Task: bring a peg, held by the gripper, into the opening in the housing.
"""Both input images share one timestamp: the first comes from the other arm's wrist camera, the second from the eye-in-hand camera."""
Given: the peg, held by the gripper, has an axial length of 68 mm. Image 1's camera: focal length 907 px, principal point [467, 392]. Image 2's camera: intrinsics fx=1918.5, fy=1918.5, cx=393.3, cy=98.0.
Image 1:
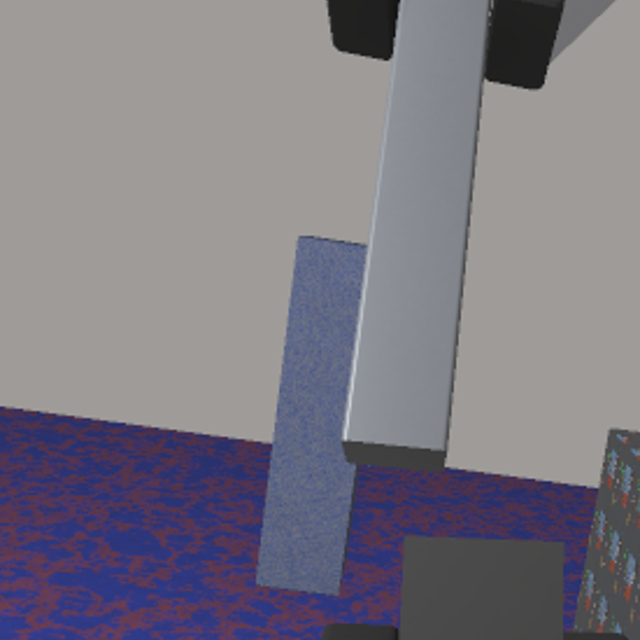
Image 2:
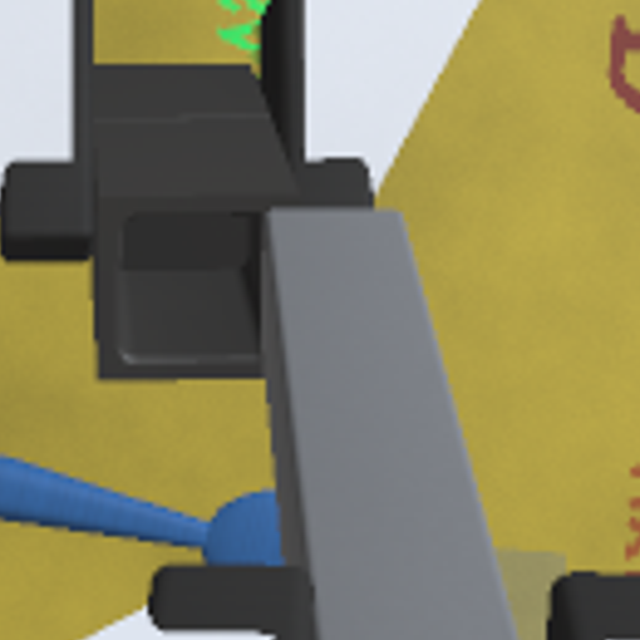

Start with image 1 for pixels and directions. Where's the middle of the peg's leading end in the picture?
[394, 457]

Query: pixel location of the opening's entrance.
[479, 543]

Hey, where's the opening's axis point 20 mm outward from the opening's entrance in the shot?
[485, 371]

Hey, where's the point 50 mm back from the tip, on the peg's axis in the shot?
[439, 71]

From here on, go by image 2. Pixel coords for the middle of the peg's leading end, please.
[331, 273]

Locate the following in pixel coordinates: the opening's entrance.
[198, 289]

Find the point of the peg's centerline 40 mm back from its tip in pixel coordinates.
[383, 567]

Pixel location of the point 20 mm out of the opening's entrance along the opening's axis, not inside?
[218, 391]

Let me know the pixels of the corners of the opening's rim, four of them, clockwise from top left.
[122, 218], [275, 217], [270, 356], [120, 360]

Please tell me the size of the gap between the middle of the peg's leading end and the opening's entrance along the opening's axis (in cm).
0.87 cm

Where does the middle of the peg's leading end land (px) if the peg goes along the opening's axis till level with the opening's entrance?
[316, 235]

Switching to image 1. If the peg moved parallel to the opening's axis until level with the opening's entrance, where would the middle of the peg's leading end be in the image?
[390, 537]

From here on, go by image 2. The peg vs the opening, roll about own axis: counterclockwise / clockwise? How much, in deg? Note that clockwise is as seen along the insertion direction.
Counterclockwise, 1 degree

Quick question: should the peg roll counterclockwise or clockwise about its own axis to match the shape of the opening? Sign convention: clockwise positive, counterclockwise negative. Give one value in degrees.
1

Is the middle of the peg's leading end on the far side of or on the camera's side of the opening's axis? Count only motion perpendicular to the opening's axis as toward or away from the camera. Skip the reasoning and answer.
Camera's side

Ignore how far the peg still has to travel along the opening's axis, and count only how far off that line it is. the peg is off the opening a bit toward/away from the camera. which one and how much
toward, 1.7 mm

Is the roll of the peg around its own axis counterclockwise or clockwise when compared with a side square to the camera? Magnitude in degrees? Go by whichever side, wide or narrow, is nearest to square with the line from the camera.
Clockwise, 11 degrees

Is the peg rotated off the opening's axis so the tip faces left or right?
Right

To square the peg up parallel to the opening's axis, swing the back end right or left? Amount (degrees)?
Right, 4 degrees

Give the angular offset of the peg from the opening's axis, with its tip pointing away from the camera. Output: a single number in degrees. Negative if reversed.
-4

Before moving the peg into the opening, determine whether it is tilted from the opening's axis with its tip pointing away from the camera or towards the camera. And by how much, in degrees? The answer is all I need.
Towards, 4 degrees

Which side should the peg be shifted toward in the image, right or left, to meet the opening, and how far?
Left, 10.9 mm

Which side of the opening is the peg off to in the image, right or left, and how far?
Right, 10.9 mm
